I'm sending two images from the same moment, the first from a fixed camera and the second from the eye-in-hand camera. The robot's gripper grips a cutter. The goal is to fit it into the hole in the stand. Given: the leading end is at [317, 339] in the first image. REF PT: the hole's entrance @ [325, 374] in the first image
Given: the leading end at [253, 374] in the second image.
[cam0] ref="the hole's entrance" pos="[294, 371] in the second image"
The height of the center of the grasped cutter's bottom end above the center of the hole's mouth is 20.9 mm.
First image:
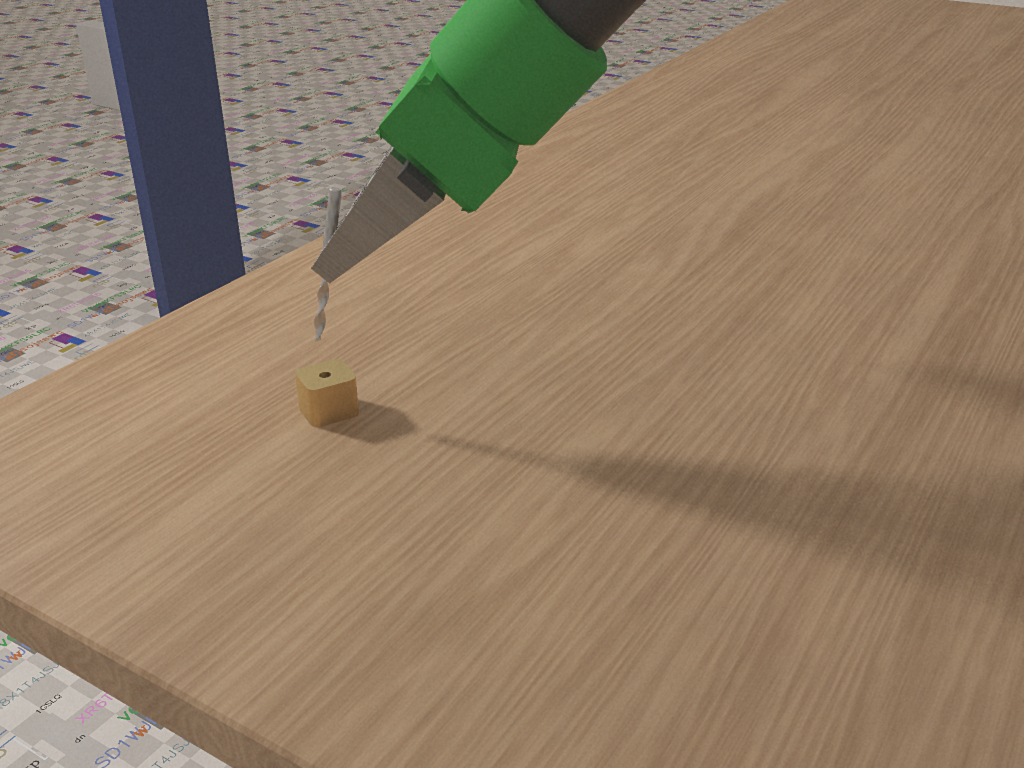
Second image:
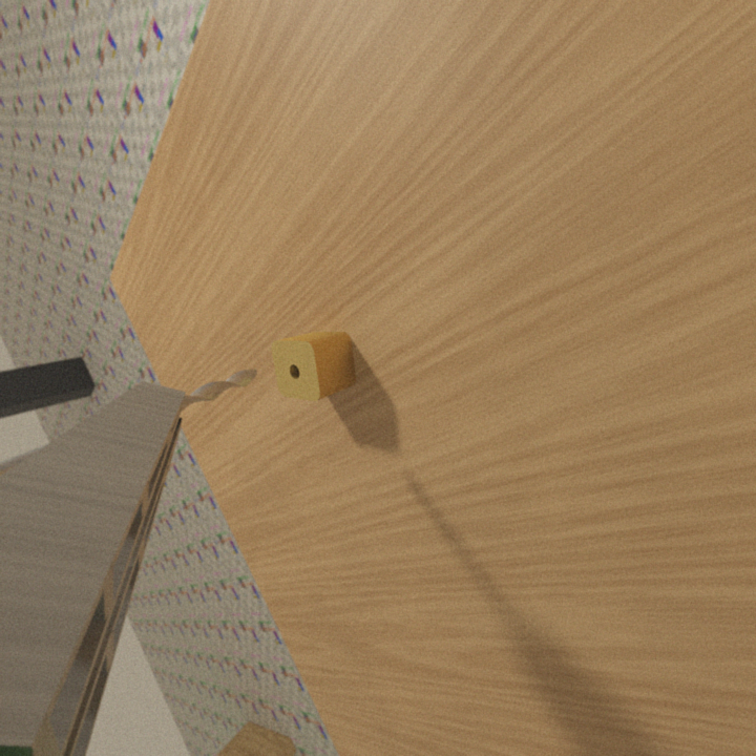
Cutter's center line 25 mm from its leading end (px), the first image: [322, 298]
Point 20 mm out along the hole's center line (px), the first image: [321, 343]
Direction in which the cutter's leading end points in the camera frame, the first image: [-0.19, 0.88, 0.43]
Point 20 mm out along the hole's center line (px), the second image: [257, 383]
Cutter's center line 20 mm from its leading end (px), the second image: [215, 389]
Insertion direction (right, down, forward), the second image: [0.61, -0.26, 0.75]
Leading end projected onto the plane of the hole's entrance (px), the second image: [292, 363]
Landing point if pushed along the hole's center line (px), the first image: [321, 372]
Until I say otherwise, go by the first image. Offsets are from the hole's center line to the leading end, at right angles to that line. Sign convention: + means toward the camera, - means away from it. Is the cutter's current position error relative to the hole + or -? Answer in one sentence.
The error is -.
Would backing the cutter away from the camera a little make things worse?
Yes
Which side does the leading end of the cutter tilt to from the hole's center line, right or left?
Left
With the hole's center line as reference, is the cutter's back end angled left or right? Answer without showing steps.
Right
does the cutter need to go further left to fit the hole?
no
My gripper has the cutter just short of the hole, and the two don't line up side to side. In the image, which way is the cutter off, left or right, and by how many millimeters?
Left, 2.0 mm
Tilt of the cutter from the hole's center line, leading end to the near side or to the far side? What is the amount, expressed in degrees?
2° to the near side
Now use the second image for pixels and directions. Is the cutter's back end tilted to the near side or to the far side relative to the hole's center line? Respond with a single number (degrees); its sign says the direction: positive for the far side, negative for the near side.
-11
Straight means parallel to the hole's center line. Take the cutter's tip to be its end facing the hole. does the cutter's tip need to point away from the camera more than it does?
no
